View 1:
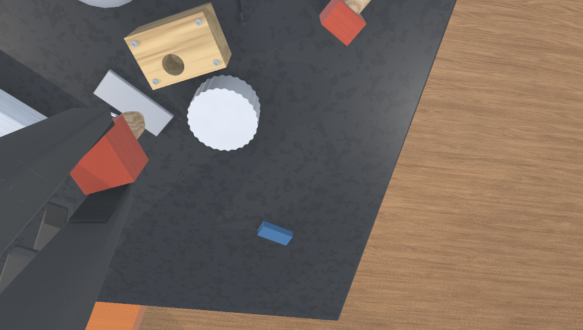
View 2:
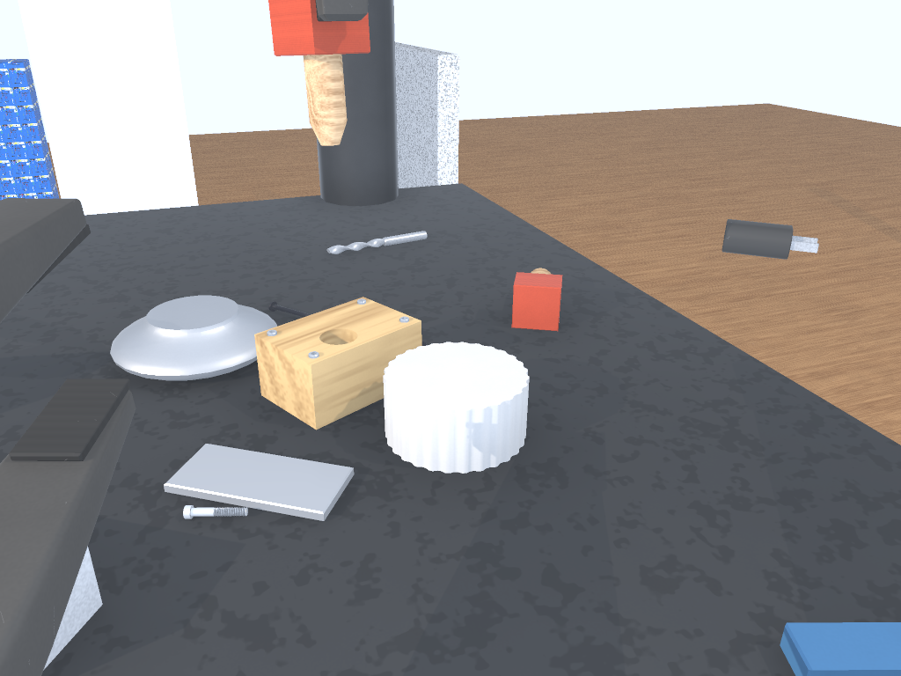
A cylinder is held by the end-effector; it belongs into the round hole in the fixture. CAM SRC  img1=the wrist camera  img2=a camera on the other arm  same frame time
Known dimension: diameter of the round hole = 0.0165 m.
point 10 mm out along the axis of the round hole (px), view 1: [169, 69]
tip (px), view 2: [330, 144]
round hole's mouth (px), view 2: [338, 336]
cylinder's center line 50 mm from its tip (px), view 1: [96, 162]
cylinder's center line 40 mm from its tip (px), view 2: [320, 33]
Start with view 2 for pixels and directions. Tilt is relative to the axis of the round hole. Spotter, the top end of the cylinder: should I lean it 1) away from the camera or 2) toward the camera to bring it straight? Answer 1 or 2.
2
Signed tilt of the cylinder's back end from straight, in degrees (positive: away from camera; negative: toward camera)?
+4°
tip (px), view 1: [137, 117]
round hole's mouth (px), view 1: [173, 65]
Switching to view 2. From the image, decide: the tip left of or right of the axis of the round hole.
right
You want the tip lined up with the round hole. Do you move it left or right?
left
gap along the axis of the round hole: 82 mm
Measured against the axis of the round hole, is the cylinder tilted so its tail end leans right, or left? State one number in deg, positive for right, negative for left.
-1
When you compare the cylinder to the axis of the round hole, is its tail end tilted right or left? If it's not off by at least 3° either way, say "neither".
neither
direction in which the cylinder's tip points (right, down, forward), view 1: [0.00, -0.51, 0.86]
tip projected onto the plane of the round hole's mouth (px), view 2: [342, 336]
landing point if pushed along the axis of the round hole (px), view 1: [175, 65]
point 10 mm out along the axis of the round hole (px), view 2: [337, 315]
